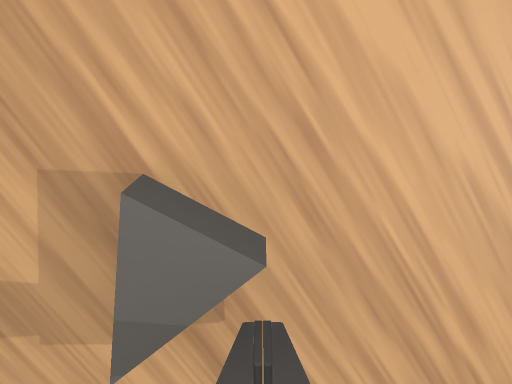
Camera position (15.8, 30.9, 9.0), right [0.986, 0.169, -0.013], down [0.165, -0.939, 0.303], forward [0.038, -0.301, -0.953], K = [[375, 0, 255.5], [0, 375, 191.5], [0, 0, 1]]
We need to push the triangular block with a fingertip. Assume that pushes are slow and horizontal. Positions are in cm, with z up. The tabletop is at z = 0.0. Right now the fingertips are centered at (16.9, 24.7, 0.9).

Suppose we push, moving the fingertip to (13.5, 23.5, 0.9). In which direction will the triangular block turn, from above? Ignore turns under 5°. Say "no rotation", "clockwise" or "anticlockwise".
clockwise

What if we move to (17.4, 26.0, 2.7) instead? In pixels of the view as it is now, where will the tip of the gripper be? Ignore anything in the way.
(298, 343)
